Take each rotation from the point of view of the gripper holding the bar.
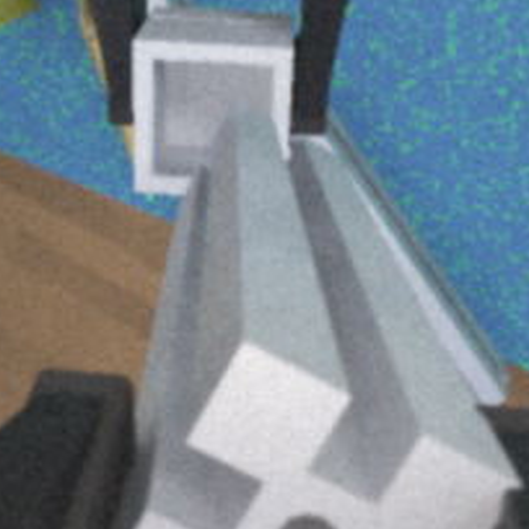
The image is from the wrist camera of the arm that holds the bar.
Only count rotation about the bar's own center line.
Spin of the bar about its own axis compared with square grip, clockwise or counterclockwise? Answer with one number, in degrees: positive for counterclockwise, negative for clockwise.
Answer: -26
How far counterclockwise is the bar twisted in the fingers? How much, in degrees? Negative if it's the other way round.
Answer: -26
